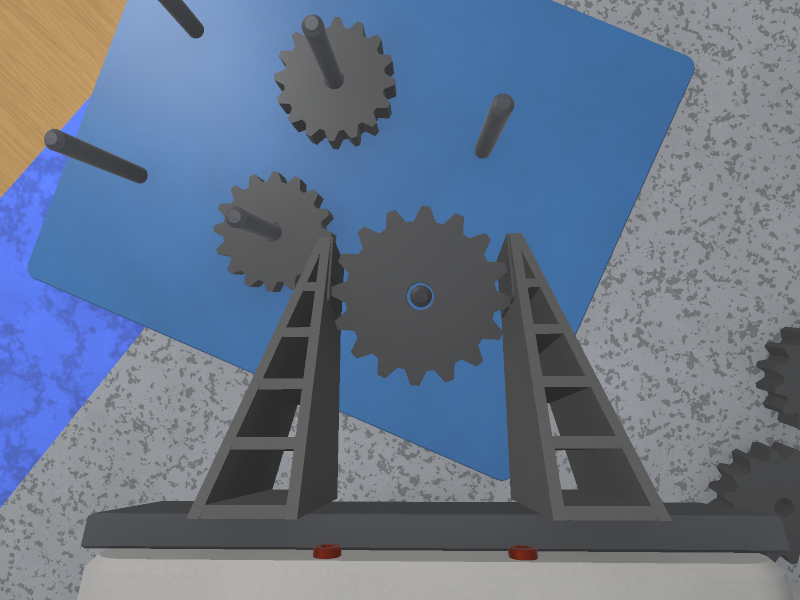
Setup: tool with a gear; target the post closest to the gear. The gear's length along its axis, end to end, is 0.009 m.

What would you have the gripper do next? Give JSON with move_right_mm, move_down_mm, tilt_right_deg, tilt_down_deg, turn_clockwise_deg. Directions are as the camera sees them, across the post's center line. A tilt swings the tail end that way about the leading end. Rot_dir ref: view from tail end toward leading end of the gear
{"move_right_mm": 0.2, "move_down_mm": 0.1, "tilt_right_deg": 0, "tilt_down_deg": 1, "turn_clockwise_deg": 0}

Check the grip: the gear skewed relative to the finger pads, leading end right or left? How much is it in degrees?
0.2 degrees right

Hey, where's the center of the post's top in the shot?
(421, 296)

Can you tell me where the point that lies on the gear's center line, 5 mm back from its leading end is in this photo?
(420, 296)

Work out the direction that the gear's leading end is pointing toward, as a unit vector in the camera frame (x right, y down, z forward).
[0.04, -0.03, 1.00]

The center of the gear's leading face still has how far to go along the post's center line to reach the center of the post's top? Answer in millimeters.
Hard to tell when looking along the axis: probably 3 to 16 mm. A side view would help.

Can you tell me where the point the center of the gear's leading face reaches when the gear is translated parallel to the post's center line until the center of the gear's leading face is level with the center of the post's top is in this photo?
(420, 296)
